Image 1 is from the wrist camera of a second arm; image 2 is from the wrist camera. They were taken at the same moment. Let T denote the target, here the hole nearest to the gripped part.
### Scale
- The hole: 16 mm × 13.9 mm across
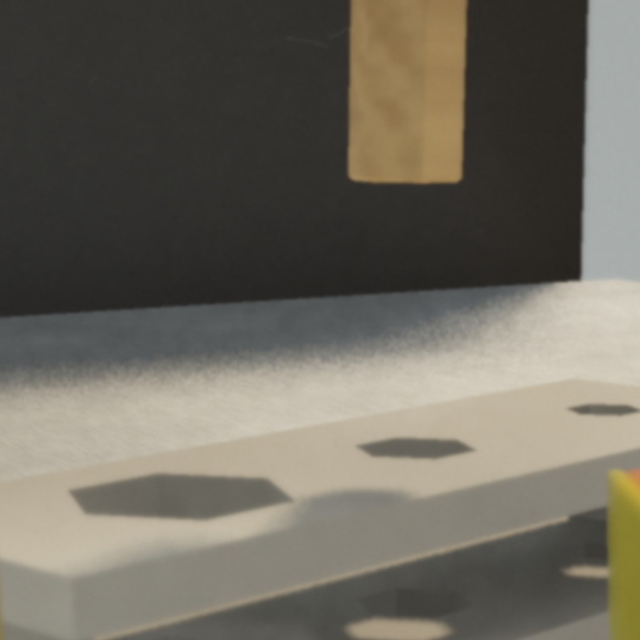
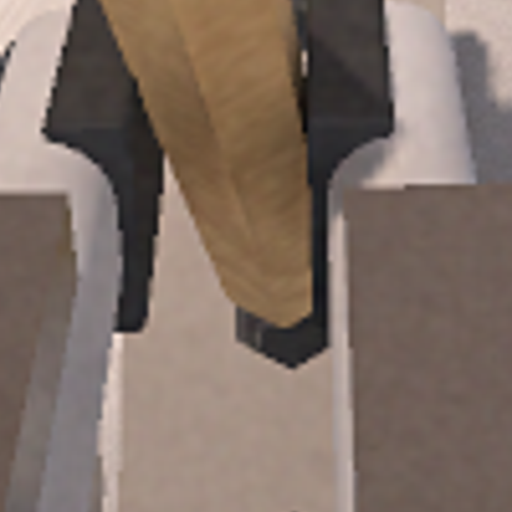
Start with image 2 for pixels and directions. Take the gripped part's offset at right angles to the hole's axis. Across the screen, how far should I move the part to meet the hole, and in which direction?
0.7 mm to the left
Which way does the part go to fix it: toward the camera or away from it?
Away from the camera, 5.2 mm.
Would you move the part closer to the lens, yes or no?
No
